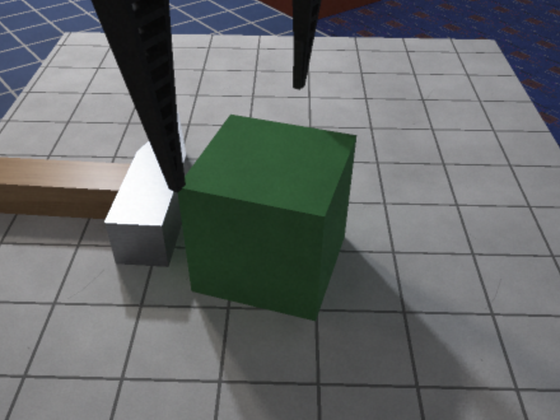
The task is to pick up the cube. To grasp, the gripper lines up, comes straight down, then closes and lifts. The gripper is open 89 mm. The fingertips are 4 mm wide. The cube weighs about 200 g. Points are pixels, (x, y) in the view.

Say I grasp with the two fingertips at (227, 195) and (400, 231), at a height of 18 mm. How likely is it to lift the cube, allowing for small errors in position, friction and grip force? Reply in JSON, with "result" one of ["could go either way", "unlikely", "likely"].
{"result": "could go either way"}
